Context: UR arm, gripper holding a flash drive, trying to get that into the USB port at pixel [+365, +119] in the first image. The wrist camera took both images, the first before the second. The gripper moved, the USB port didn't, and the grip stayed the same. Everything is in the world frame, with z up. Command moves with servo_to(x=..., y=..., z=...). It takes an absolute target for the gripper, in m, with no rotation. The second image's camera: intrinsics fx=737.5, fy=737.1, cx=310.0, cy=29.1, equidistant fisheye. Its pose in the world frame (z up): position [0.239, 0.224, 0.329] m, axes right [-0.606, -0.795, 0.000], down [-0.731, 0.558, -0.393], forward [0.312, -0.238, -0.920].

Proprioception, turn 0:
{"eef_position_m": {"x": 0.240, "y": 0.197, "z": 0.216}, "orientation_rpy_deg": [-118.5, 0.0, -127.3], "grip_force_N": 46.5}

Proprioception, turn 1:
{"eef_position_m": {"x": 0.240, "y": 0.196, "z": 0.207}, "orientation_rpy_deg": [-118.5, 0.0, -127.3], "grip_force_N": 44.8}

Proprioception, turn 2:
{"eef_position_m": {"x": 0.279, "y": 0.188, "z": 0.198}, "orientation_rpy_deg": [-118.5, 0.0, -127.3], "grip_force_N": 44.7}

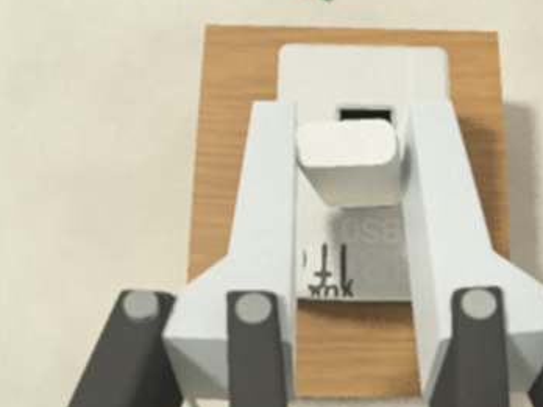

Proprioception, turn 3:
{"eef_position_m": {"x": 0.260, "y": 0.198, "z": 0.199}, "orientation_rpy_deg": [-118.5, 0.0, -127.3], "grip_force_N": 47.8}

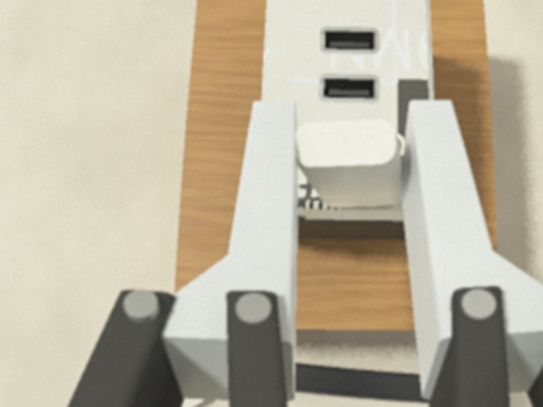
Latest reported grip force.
47.8 N

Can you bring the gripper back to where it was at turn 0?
servo_to(x=0.240, y=0.197, z=0.216)

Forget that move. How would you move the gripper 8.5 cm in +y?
servo_to(x=0.260, y=0.283, z=0.199)
